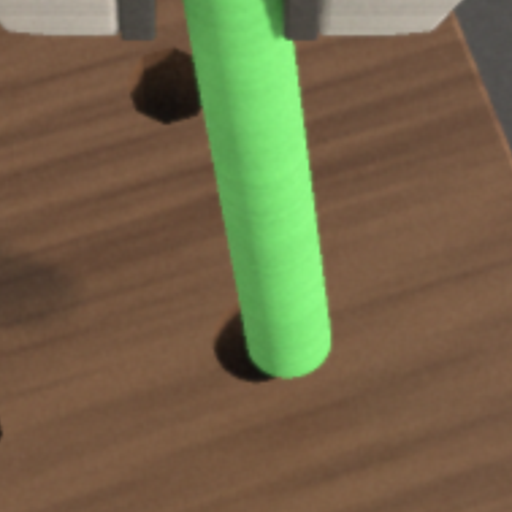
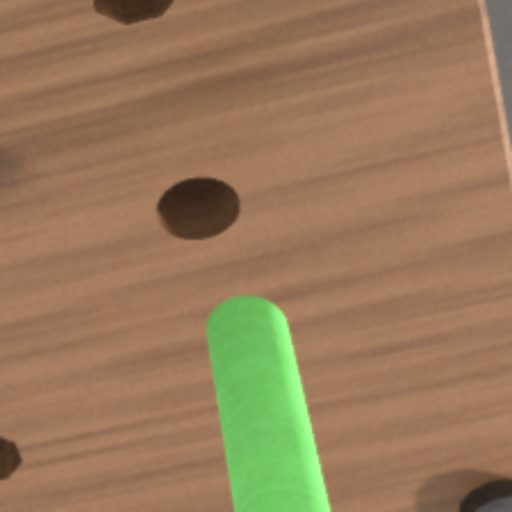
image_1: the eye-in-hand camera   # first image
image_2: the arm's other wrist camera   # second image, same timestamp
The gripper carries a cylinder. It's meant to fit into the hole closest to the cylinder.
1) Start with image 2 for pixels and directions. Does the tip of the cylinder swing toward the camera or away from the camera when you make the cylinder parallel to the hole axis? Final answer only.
Toward

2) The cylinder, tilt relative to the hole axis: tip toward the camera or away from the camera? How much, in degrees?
Away, 13°
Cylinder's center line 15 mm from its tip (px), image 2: [276, 481]

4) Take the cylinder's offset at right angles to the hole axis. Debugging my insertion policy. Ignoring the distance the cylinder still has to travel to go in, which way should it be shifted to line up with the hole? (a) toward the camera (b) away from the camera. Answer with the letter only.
a

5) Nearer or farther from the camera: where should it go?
nearer
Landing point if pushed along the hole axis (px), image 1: [286, 382]
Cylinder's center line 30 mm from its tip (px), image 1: [244, 57]

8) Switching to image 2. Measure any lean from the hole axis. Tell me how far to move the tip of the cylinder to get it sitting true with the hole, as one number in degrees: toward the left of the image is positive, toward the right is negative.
3°

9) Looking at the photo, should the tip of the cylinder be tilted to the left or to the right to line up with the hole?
To the left.
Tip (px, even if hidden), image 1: [289, 345]

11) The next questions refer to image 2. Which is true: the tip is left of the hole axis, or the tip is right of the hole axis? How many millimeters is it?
Right, 1 mm
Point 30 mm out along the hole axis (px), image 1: [263, 163]
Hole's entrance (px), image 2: [198, 209]
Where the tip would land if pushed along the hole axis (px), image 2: [223, 240]
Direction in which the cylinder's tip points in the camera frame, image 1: [0.11, 0.62, 0.78]
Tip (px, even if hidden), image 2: [245, 325]
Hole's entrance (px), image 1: [255, 340]

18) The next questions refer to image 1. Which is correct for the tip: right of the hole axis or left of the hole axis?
Right
